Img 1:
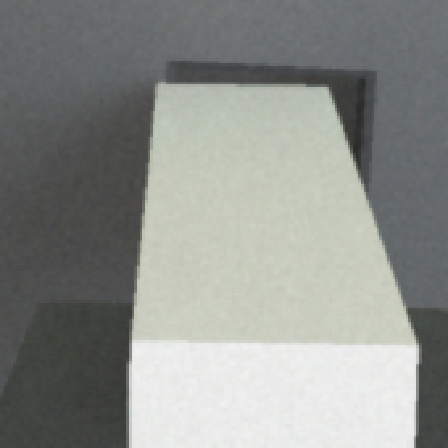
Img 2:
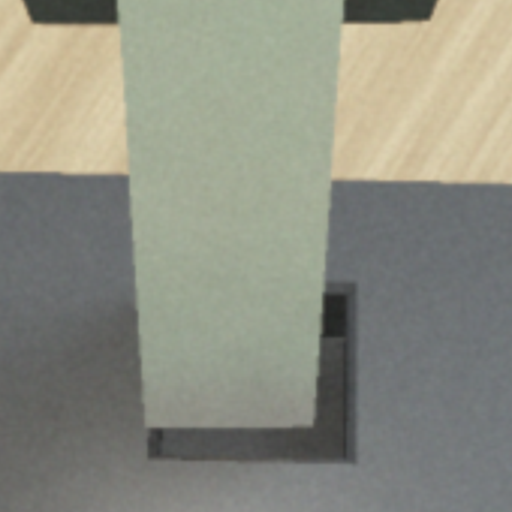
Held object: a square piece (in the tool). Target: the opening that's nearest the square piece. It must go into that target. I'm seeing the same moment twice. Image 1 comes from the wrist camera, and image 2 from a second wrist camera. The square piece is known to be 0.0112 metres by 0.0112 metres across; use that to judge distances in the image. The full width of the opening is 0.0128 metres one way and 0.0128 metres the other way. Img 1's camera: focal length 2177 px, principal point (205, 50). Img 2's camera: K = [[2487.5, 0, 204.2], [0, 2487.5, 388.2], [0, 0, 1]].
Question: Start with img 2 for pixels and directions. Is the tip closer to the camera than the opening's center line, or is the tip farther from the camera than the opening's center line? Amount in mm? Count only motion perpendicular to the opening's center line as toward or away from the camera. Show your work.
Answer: Img 2: tip at (228, 352), opening at (254, 369)
Img 1: tip at (240, 168), opening at (265, 168)
Let g be the gap along the axis, d the offset away from img 2's camera, and s the offset to the right in img 2
s ≈ -1.7 mm
In img 2 it looks 1.1 mm out along the axis: 0.46 g + 0.89 d + 0.01 s = 1.1
In img 1 it looks -0.2 mm out along the axis: 0.21 g - 0.96 d + 0.19 s = -0.2
Solving: g = 1.9 mm, d = 0.3 mm
Answer: farther, 0.3 mm
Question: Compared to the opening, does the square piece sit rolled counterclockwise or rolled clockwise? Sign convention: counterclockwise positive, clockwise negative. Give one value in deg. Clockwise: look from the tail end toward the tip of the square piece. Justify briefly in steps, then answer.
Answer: Across its tip, its midline runs from (146, 353) to (311, 352)
Matched to the opening, that would run from (146, 350) to (311, 354)
So it's rolled about 2° counterclockwise
Answer: 2
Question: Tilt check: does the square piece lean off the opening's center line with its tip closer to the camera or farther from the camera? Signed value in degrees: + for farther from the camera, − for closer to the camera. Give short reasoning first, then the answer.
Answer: If it were straight, the square piece would be seen about 28° from end-on
It's seen about 28° from end-on
Its tail end leans 28 - 28 = 0°
Answer: 0
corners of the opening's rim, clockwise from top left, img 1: (175, 69), (366, 79), (354, 265), (166, 256)
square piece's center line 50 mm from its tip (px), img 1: (263, 406)
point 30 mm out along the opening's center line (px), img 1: (283, 285)
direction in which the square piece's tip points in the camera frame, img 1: [0.00, -0.16, 0.99]
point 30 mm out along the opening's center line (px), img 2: (259, 130)
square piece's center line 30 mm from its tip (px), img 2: (229, 108)
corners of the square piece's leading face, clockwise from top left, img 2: (147, 281), (310, 280), (313, 426), (145, 427)
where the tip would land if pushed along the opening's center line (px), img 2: (228, 364)
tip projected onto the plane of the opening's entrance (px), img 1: (240, 162)
